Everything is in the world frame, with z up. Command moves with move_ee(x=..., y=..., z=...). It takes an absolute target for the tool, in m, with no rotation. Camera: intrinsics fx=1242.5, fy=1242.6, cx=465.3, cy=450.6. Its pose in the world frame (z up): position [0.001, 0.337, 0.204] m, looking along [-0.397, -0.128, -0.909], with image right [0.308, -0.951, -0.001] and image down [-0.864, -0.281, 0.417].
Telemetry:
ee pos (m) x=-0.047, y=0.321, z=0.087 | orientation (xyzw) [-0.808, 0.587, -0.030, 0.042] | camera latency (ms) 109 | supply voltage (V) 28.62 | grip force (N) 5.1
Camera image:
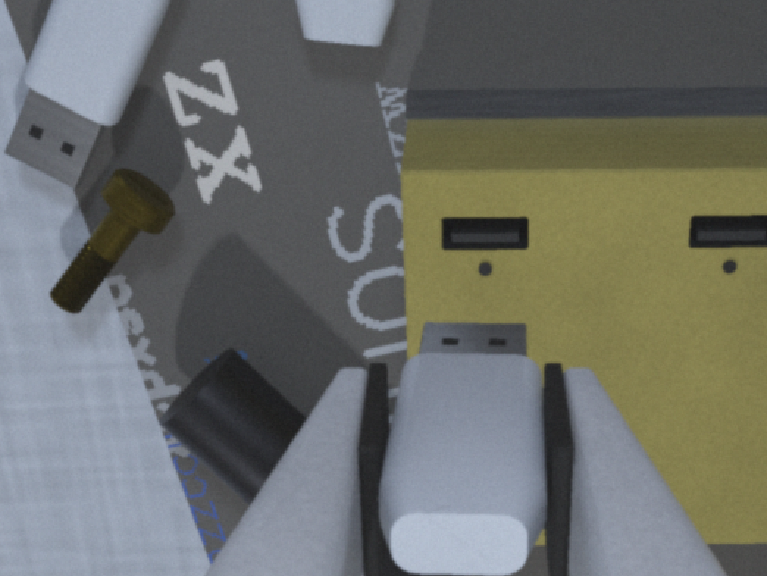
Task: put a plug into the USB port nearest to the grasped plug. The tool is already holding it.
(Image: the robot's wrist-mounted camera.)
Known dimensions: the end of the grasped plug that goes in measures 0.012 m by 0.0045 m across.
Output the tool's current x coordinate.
-0.047 m
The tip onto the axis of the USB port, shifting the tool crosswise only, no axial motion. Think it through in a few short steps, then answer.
Now at x=-0.047, y=0.321, z=0.087
Move by x=0.000, y=-0.002, z=0.000
x: -0.047 + 0.000 = -0.047
y: 0.321 - 0.002 = 0.319
z: 0.087 + 0.000 = 0.087
Answer: move_ee(x=-0.047, y=0.319, z=0.087)
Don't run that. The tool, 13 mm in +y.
move_ee(x=-0.047, y=0.334, z=0.087)
